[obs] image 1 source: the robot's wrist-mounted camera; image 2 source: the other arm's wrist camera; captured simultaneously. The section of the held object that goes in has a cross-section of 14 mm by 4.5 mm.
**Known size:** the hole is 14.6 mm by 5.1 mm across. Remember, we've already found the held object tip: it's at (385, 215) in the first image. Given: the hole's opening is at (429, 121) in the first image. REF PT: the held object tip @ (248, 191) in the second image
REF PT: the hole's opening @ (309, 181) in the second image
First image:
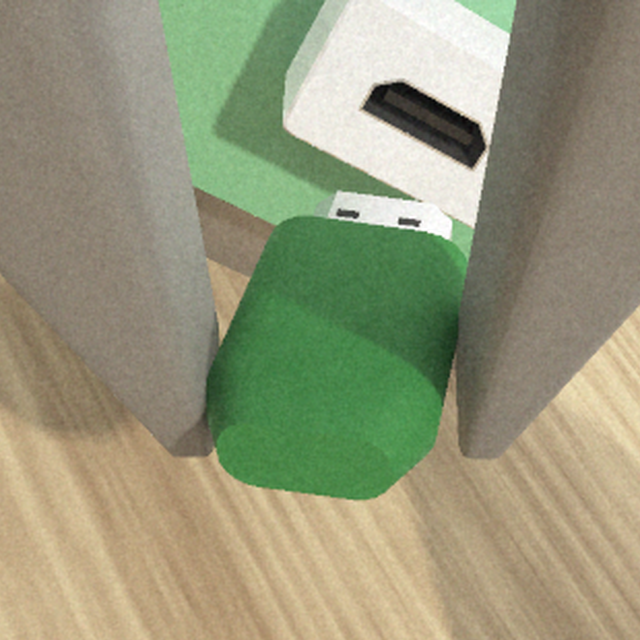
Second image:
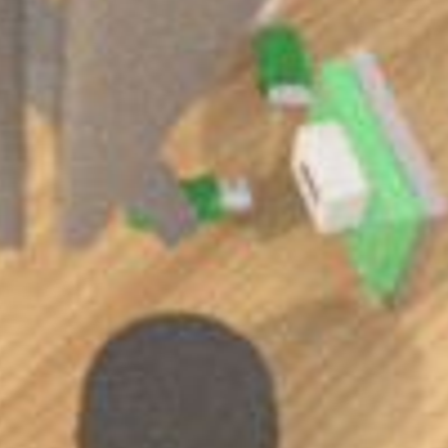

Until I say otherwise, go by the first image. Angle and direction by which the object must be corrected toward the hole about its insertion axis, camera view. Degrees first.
28° clockwise
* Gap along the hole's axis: 18.2 mm
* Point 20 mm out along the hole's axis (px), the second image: (247, 195)
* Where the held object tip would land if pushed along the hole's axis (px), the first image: (380, 133)

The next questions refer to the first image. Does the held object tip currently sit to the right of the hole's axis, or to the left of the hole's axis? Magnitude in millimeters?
Left, 5.6 mm

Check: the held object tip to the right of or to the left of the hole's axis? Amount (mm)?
Left, 5.6 mm
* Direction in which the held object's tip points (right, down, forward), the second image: [0.99, -0.15, -0.04]
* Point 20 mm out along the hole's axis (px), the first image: (440, 210)

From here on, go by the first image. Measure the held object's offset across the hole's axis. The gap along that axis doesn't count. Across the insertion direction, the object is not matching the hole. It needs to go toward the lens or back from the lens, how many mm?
Toward the lens, 1.1 mm.

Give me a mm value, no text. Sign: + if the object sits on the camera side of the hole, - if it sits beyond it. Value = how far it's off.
-1.1
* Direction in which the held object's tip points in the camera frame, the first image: [0.09, -0.68, 0.72]
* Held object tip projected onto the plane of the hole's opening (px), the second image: (303, 179)
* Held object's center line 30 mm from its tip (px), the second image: (153, 206)

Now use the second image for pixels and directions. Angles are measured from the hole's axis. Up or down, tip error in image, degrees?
Down 4°

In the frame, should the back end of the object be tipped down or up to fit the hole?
down
